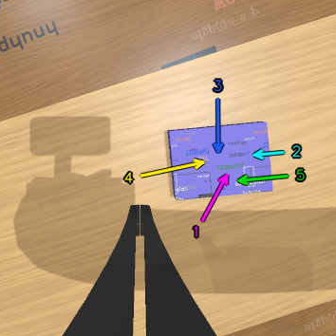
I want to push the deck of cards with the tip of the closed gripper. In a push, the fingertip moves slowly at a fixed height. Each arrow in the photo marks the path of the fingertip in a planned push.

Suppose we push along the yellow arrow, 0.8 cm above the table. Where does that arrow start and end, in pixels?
From (141, 175) to (202, 162)

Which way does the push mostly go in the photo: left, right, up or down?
right

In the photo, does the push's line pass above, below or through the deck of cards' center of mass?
Through it

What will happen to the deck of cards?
It slides along with almost no turn.
